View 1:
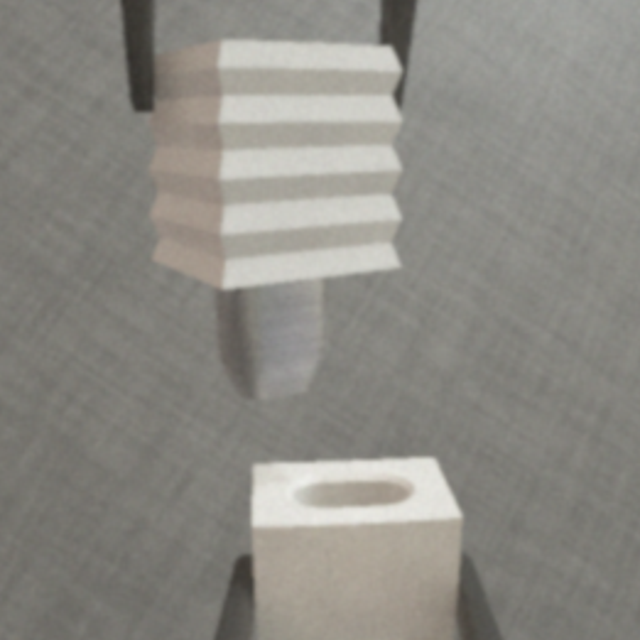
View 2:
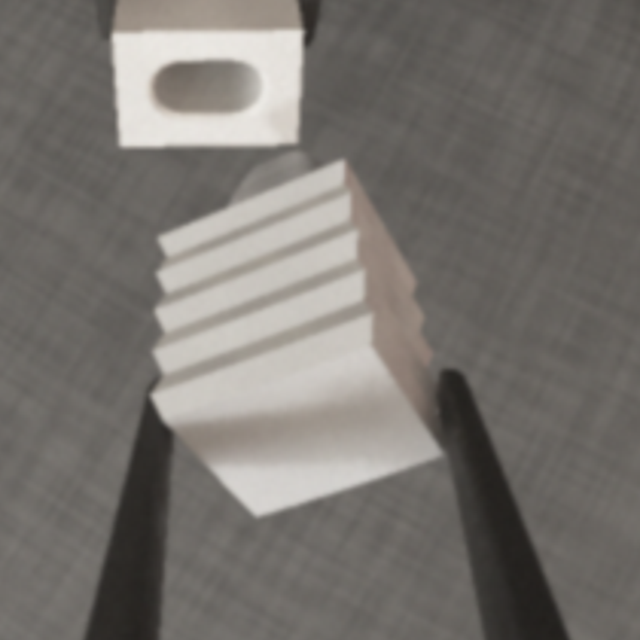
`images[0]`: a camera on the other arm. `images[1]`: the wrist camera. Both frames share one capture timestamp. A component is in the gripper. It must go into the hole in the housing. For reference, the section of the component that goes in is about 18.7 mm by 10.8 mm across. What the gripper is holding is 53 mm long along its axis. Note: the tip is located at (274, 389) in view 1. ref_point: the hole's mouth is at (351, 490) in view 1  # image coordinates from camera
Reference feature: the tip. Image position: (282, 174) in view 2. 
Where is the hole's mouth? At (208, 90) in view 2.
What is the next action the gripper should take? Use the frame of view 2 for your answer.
Roll the component 28 degrees clockwise, as seen from its back end. Move the component 11.3 mm left and 7.0 mm toward the camera. Then slide it straight in.
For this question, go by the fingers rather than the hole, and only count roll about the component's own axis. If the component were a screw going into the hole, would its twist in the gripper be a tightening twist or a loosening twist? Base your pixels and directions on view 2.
It would be a loosening twist of 26 degrees.
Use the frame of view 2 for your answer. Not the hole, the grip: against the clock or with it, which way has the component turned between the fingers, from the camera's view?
against
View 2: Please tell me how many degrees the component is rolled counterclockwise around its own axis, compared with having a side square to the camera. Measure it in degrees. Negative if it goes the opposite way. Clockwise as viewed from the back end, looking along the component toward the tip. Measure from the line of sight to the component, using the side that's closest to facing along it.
22
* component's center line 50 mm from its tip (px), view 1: (269, 71)
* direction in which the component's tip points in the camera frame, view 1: [0.01, 0.98, 0.20]
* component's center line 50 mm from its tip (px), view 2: (306, 419)
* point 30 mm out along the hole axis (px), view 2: (210, 206)
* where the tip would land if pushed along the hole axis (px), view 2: (276, 119)
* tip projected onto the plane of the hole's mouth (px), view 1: (276, 476)
